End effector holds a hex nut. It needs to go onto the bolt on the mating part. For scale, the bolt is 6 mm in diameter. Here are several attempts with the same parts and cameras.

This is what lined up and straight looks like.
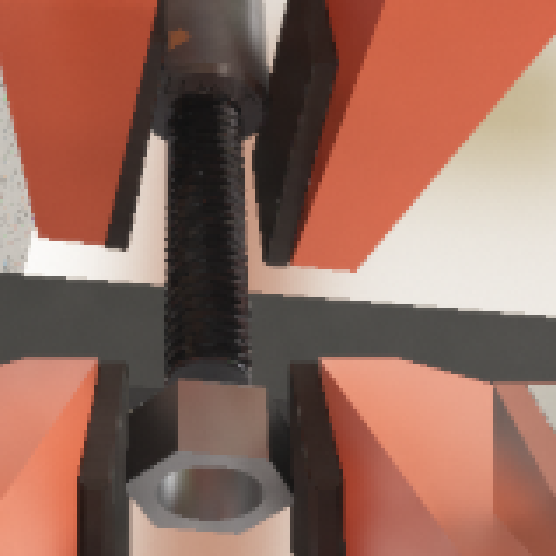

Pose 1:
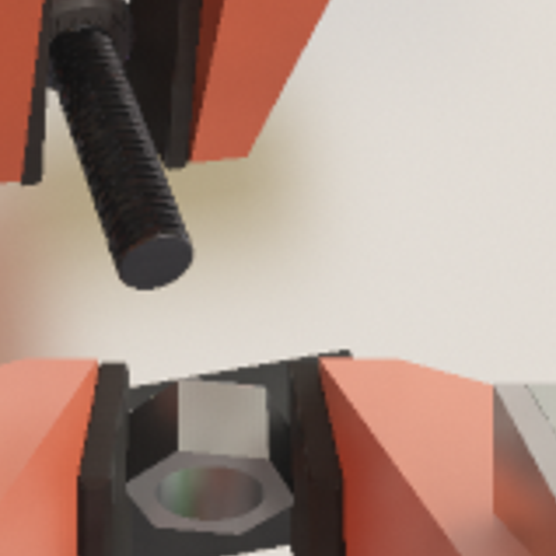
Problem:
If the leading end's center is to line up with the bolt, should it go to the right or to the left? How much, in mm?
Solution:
0.2 mm right
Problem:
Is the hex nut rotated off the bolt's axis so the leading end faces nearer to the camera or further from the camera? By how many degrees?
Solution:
1° nearer
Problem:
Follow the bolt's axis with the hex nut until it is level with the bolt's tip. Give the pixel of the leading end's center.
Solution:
(153, 264)
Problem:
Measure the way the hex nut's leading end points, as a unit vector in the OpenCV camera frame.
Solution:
[0.02, -0.65, 0.76]

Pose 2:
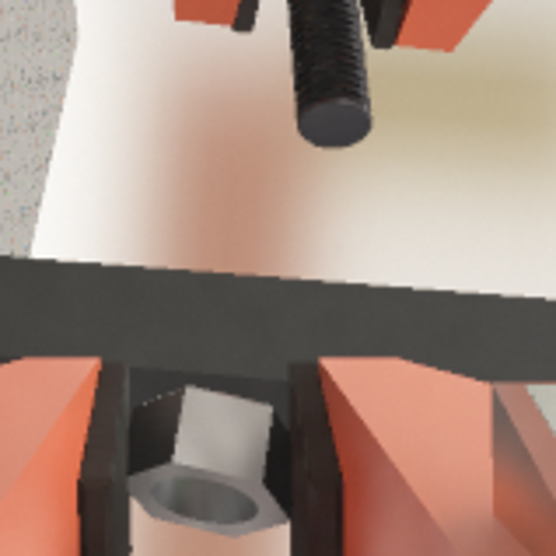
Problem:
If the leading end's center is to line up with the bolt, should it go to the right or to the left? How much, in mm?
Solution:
9.4 mm right
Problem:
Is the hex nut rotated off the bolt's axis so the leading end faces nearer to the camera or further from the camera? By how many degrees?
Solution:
6° nearer
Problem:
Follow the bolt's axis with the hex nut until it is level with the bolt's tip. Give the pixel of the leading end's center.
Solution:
(211, 130)
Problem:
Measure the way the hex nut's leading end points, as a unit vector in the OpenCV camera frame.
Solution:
[0.19, -0.72, 0.67]

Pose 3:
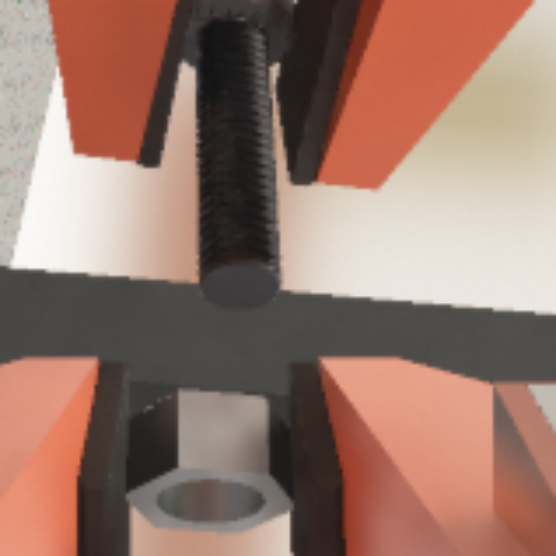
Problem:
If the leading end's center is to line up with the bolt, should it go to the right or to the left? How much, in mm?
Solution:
2.3 mm right
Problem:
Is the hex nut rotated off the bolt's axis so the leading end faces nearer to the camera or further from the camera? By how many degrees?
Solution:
6° nearer
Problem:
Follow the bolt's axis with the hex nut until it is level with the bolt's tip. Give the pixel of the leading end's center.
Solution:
(207, 296)
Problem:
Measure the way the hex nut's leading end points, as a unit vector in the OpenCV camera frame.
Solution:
[0.02, -0.73, 0.69]

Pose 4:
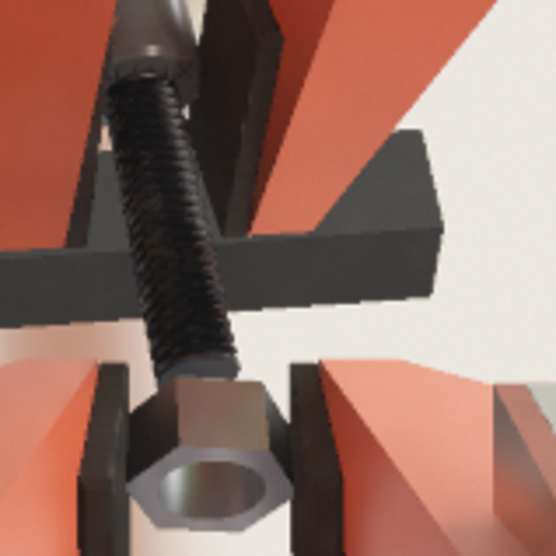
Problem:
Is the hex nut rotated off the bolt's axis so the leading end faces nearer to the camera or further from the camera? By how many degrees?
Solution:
8° further
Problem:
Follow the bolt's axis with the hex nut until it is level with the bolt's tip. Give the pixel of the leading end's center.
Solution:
(198, 379)
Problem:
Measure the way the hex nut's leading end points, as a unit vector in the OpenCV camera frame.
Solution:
[-0.03, -0.62, 0.78]

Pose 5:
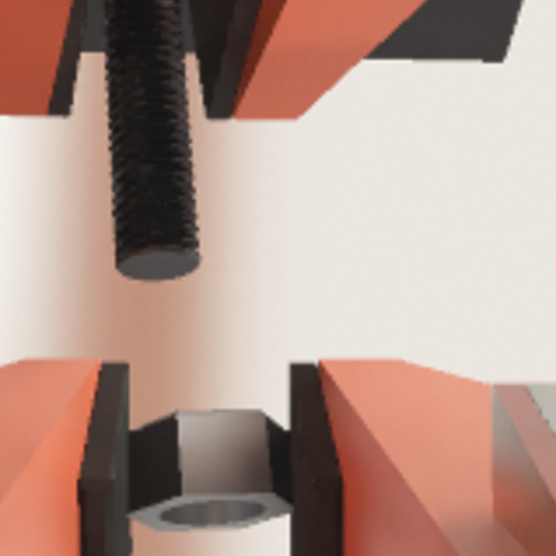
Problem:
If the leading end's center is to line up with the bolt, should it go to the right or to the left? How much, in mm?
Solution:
2.4 mm left
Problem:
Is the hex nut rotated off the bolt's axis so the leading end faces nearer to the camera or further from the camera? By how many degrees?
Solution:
0°
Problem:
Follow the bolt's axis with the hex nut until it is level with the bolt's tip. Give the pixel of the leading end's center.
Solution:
(194, 273)
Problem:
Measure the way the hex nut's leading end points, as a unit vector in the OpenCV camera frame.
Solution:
[-0.06, -0.83, 0.56]
